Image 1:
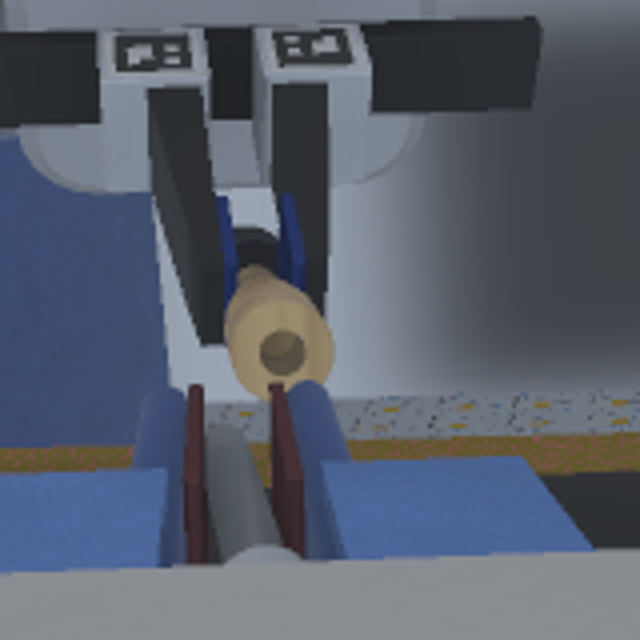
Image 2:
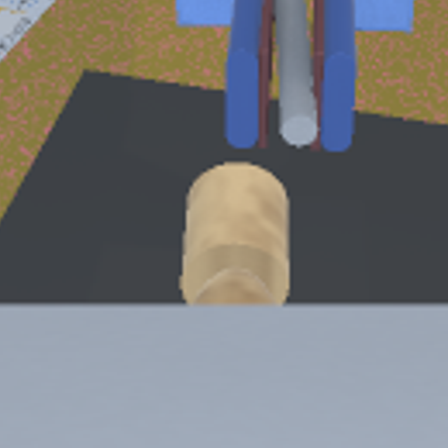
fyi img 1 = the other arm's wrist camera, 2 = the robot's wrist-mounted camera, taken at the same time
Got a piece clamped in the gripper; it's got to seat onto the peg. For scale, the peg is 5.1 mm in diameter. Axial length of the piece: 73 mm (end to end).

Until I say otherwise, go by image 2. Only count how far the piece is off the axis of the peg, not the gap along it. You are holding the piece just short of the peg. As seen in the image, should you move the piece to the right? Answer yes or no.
Yes
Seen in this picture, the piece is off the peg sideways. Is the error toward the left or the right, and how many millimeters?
Toward the left, 8.5 mm
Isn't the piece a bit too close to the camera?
Yes
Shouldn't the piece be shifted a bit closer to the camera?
No
